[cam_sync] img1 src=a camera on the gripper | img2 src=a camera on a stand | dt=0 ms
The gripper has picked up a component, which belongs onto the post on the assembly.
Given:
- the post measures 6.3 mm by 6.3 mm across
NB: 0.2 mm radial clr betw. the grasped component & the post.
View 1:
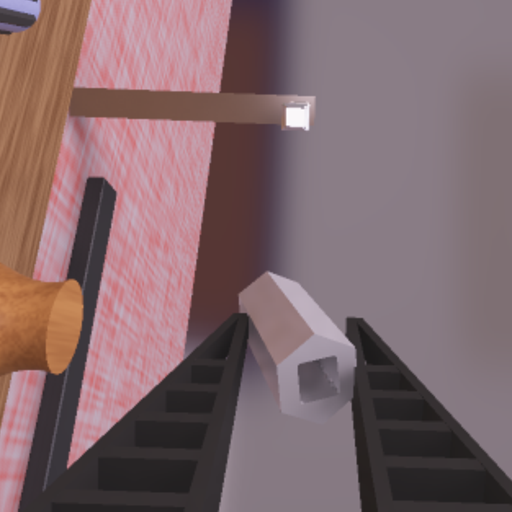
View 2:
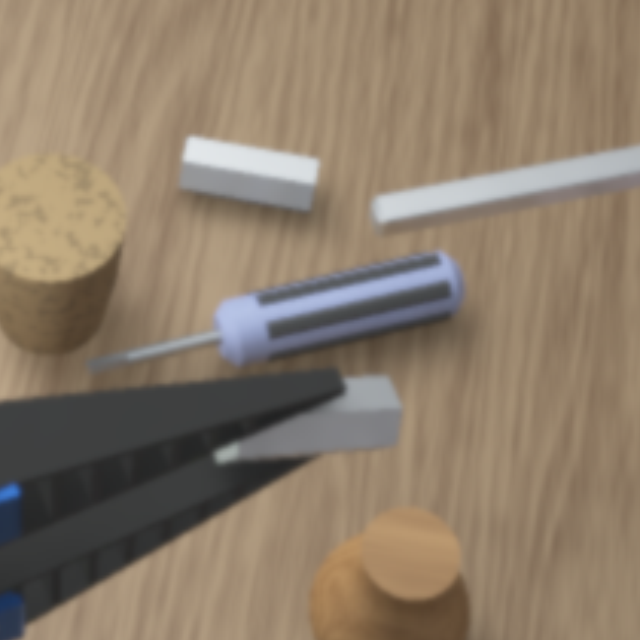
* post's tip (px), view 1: (295, 117)
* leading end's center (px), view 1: (269, 305)
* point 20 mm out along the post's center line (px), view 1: (293, 120)
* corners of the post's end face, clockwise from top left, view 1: (284, 105), (306, 106), (305, 128), (283, 128)
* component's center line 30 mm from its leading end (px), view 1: (311, 367)
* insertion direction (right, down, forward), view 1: [-0.01, -0.03, 1.00]
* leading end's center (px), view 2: (383, 413)
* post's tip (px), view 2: (373, 218)
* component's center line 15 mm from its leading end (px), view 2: (314, 417)
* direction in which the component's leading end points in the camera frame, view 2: [0.92, -0.03, 0.38]
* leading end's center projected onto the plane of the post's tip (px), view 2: (435, 402)
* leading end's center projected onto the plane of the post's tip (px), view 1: (272, 289)

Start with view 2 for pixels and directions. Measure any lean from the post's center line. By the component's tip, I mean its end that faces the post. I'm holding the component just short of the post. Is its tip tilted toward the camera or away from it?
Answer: Away from the camera.

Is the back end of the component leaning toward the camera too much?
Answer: Yes

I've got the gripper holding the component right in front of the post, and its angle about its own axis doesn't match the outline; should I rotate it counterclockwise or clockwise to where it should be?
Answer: Rotate it 8° clockwise.

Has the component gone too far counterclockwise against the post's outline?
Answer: Yes

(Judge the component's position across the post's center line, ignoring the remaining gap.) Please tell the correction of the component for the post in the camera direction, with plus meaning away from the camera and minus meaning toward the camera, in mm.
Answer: +16.0 mm

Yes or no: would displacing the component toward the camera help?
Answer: No

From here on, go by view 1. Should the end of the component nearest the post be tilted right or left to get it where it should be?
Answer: right
